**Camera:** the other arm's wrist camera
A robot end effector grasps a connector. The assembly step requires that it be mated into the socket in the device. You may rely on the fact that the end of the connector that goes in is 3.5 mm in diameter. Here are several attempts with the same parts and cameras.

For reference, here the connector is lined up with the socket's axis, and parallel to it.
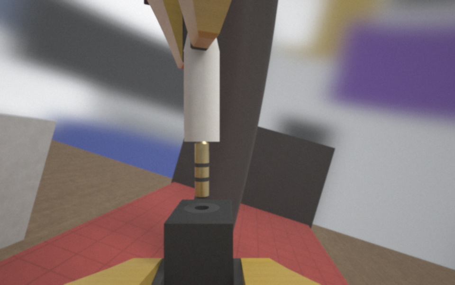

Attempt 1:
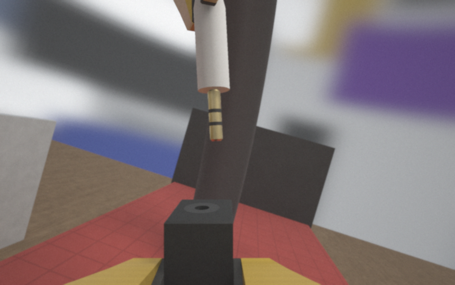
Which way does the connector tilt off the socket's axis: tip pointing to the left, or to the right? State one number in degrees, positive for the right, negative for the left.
3

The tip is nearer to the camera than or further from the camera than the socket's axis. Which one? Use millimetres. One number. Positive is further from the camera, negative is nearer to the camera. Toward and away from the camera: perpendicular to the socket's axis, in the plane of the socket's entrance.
6.0
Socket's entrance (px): (201, 207)
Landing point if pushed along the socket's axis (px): (216, 201)
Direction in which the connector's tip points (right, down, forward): [0.05, 1.00, 0.00]

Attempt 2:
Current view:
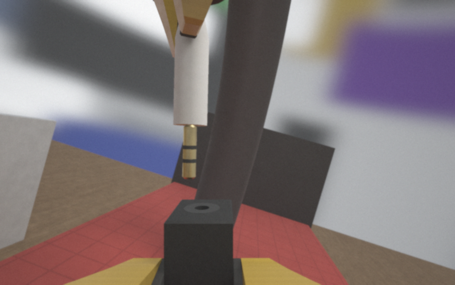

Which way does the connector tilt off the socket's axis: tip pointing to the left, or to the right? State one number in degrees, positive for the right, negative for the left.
-1

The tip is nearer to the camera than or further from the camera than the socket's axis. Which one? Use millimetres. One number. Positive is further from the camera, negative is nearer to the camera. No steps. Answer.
3.6
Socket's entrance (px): (201, 207)
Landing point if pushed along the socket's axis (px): (189, 204)
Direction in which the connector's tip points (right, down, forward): [-0.03, 1.00, 0.01]

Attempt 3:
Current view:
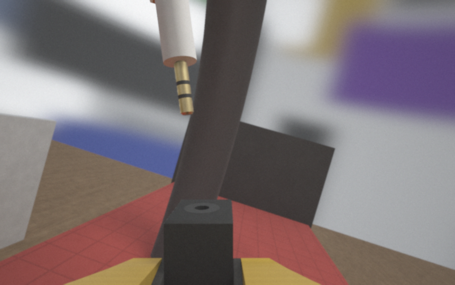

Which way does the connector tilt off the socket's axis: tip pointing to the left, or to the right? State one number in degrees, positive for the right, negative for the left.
8

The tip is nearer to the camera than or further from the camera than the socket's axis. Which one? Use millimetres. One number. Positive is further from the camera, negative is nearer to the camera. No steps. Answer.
4.4
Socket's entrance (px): (201, 207)
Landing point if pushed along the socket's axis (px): (187, 203)
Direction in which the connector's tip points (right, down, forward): [0.13, 0.99, 0.01]

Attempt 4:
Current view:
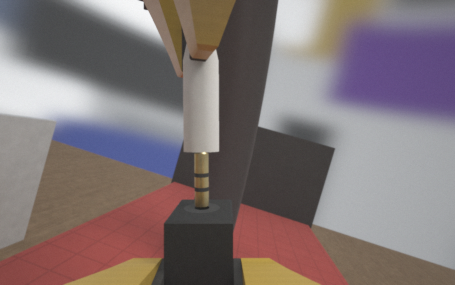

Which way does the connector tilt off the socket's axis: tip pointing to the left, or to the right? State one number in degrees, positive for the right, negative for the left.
0

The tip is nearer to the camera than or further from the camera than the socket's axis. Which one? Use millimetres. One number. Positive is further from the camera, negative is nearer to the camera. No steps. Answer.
0.0
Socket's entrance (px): (201, 207)
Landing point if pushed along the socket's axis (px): (201, 207)
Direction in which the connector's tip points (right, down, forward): [0.00, 1.00, 0.02]

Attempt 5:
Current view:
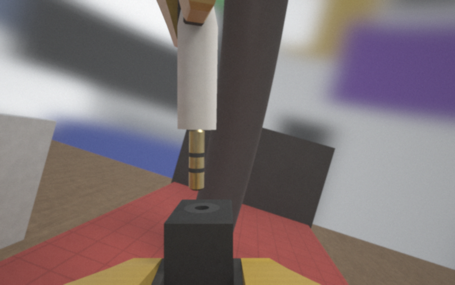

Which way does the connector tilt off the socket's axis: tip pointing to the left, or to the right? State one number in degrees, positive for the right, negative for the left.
-1

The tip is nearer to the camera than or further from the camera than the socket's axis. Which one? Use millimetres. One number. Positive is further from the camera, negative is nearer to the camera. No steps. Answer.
-4.0
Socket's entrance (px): (201, 207)
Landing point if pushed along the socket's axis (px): (196, 213)
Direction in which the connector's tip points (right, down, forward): [-0.02, 1.00, 0.09]
